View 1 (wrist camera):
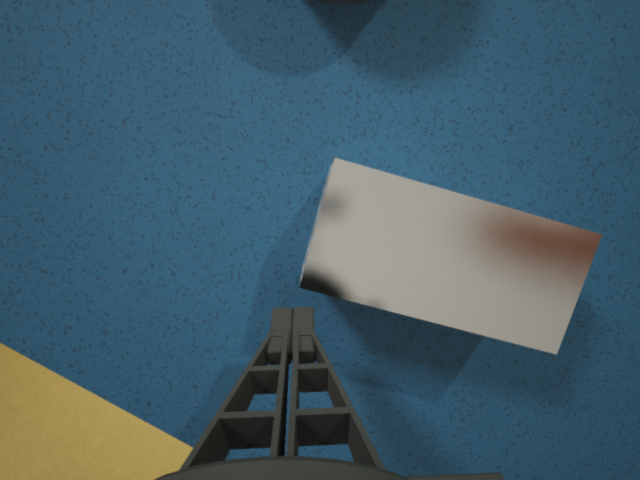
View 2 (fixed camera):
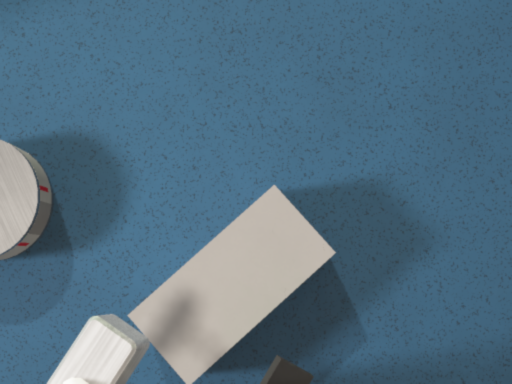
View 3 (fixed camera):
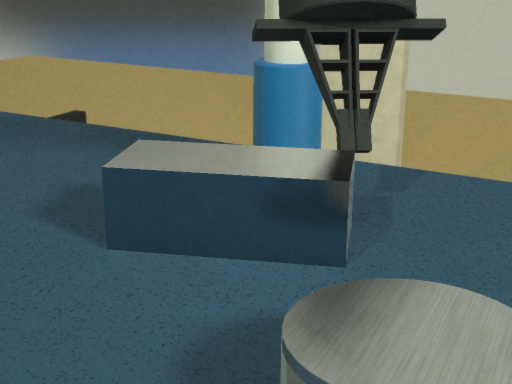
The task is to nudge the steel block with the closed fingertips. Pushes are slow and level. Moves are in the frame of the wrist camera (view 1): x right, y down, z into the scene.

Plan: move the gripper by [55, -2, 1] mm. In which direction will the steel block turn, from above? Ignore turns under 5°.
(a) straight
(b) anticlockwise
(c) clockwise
a

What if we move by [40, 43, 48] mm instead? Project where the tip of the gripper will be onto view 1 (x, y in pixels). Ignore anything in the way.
[364, 363]

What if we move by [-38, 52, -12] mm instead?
[203, 441]

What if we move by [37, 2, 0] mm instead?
[372, 317]

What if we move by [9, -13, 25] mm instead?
[314, 279]

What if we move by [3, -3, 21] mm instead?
[302, 298]

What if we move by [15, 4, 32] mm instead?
[324, 305]
